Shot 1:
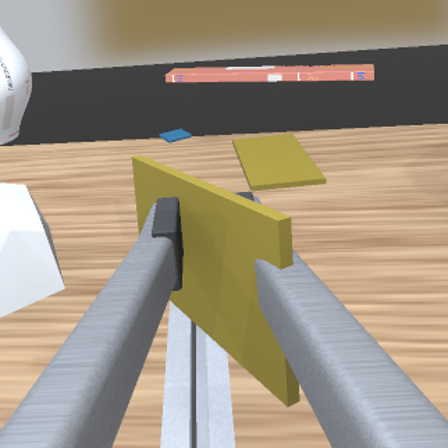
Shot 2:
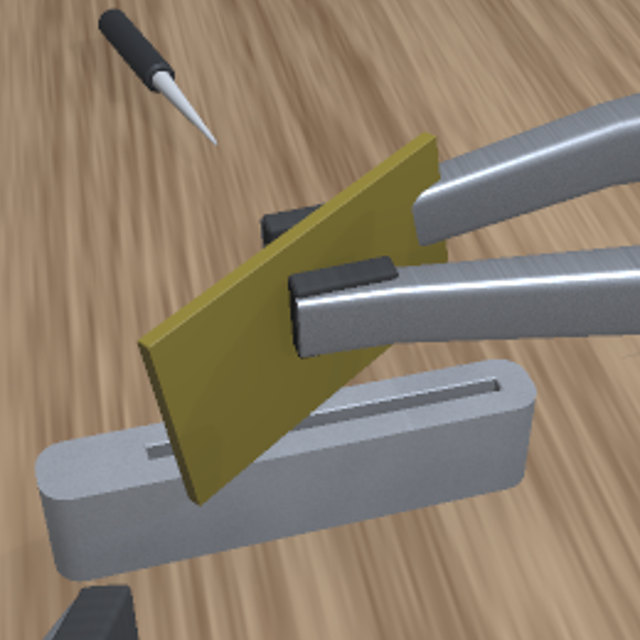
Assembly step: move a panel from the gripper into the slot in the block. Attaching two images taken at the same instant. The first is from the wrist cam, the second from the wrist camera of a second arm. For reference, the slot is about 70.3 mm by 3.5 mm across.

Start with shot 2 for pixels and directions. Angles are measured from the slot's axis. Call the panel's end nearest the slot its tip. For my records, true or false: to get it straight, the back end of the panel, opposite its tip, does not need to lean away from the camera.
False
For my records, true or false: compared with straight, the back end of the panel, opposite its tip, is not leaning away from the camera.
True
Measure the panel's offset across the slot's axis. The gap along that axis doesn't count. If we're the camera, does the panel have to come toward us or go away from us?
toward us
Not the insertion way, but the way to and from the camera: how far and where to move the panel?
1.9 mm closer to the camera
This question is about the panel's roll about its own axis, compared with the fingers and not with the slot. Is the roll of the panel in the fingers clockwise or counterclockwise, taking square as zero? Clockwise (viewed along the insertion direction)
counterclockwise
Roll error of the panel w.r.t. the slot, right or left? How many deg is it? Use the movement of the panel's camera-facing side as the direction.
right, 30.1 degrees
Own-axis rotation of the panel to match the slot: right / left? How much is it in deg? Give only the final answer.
left, 30.1 degrees
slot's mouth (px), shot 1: [198, 340]
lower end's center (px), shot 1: [203, 325]
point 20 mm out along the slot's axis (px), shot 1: [191, 273]
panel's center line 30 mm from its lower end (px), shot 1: [195, 212]
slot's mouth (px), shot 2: [329, 416]
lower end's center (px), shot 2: [329, 391]
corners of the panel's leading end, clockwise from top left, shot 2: [189, 499], [440, 290], [451, 296], [200, 507]
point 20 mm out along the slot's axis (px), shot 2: [329, 336]
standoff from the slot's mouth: 4.9 mm
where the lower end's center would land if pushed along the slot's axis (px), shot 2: [329, 409]
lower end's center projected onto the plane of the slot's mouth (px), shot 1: [205, 341]
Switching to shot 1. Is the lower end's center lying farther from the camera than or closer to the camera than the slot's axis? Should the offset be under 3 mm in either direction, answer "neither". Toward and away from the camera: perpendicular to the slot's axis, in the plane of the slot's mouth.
neither
